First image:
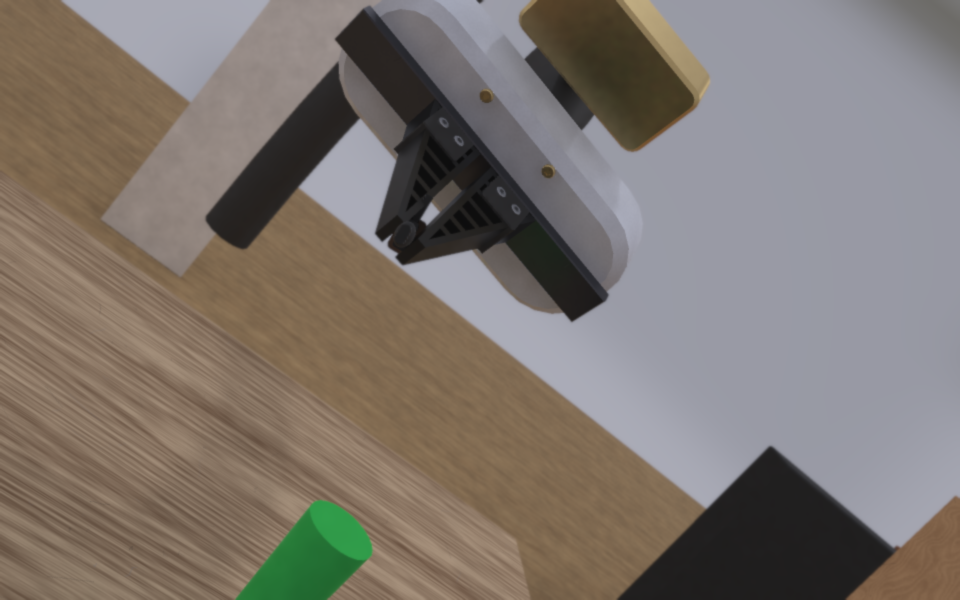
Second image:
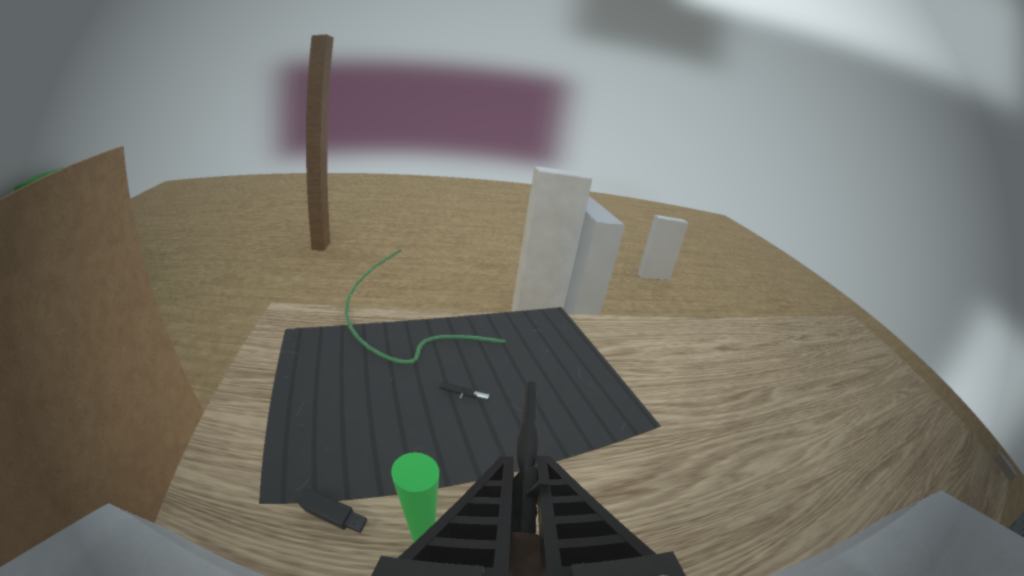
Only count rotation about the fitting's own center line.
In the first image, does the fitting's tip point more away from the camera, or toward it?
Toward
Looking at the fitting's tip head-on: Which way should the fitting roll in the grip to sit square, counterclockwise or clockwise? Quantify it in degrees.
18° clockwise
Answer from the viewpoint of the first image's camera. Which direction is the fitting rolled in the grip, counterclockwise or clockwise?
Counterclockwise
